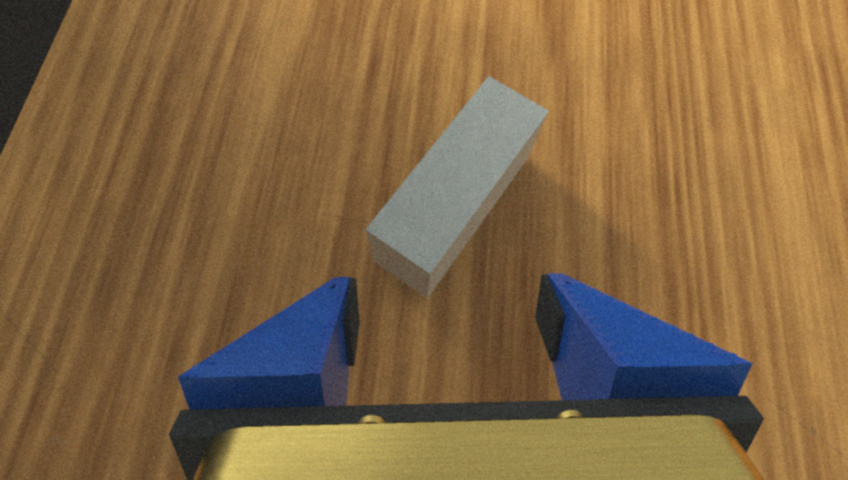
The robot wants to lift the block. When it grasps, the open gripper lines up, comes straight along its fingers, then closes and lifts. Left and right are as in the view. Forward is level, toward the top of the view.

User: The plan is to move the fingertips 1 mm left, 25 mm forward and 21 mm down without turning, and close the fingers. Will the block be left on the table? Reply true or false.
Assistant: true

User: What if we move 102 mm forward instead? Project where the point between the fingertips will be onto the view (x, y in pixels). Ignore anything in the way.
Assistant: (443, 1)

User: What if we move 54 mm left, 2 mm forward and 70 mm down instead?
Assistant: (302, 331)

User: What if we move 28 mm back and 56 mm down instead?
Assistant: (438, 410)

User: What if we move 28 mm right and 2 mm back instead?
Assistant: (551, 307)
